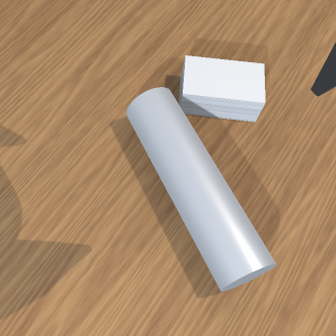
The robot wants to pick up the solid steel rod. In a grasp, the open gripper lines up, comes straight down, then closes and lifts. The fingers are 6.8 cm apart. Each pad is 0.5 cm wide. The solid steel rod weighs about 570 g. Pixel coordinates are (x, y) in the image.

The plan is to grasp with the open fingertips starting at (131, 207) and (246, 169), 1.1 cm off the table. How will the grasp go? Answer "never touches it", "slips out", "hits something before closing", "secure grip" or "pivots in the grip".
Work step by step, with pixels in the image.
Way in: clear.
The fingers overlap it by 1.8 cm from their tips.
Width at the pads: 2.8 cm
Once gripped, the pads press on it head-on.
Weight: about 570 g
Center of mass: (193, 182), 0.1 cm horizontally from the middle of where it's gripped
The pads can hold that.
Answer: secure grip
